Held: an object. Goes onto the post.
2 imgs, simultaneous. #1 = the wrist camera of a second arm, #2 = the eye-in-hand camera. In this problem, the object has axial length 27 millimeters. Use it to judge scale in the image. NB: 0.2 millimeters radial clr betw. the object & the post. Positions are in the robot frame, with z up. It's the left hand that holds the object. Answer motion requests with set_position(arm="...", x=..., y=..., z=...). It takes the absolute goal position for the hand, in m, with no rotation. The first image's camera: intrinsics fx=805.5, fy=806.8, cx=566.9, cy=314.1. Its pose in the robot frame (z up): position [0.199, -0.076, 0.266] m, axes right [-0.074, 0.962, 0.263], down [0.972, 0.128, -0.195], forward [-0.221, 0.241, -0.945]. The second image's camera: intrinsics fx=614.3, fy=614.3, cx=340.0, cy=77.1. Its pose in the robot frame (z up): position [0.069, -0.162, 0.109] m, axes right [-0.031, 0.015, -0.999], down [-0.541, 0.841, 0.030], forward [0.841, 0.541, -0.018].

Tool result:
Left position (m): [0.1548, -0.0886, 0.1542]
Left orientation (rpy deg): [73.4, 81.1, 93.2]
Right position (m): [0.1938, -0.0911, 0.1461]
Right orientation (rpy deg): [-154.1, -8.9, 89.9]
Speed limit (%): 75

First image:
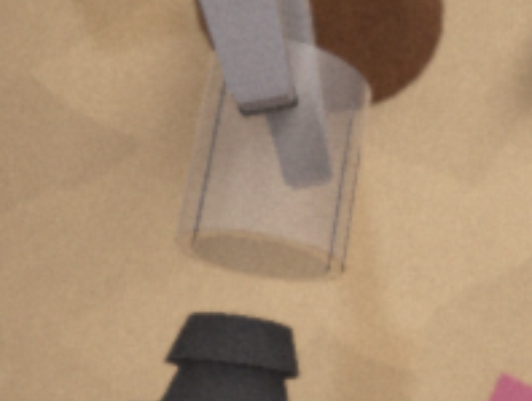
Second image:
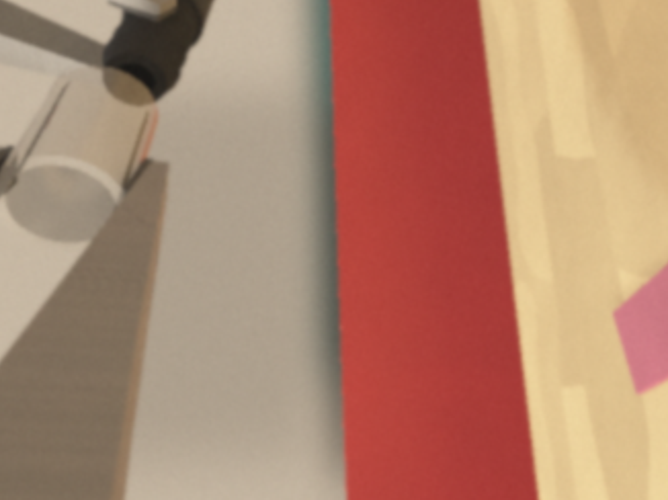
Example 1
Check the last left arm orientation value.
[73.4, 81.1, 93.2]
